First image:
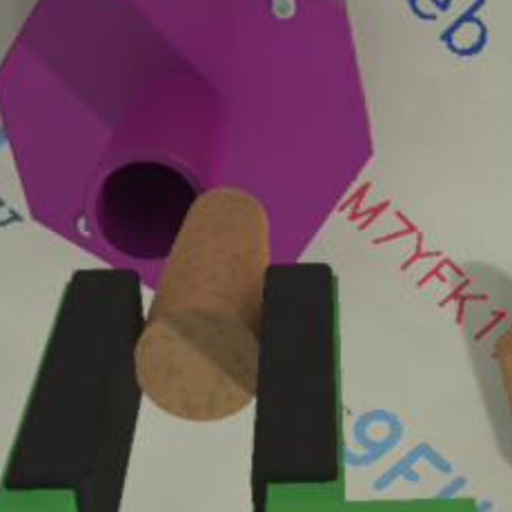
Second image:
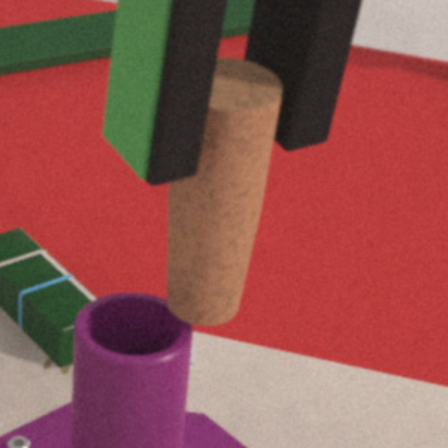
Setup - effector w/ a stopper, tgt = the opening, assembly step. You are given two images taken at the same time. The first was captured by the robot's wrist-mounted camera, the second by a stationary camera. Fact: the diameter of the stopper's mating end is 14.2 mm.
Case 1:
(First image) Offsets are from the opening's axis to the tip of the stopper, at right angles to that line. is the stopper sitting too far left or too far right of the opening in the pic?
too far right

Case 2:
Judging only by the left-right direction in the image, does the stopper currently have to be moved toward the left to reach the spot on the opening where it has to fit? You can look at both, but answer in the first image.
Yes

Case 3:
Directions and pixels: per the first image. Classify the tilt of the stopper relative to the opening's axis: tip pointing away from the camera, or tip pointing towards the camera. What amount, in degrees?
4 deg towards

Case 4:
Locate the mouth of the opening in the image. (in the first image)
(147, 211)

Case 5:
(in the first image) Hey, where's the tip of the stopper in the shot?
(227, 224)

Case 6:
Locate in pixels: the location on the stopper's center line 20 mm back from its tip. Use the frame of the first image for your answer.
(214, 287)

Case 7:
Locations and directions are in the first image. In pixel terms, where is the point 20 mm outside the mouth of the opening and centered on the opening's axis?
(128, 263)

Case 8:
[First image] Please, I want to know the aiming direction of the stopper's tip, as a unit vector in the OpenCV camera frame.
[0.01, -0.41, 0.91]

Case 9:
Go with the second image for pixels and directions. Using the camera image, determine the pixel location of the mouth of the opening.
(133, 325)

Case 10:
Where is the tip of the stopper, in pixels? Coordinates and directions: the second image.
(202, 302)

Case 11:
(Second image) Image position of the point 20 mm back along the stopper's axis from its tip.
(215, 199)

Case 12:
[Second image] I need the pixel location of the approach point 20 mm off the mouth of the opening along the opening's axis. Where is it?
(140, 218)

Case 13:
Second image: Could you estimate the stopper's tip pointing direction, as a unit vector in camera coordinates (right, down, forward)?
[-0.06, 0.80, 0.59]

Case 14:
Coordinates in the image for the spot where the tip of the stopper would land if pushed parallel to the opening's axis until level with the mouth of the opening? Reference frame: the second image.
(201, 311)

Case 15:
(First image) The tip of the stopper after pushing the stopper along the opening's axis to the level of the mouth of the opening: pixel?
(228, 220)

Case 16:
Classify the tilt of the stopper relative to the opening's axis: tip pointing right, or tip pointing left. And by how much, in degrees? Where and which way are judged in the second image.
1 deg left

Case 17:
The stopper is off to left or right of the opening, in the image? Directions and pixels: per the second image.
Right
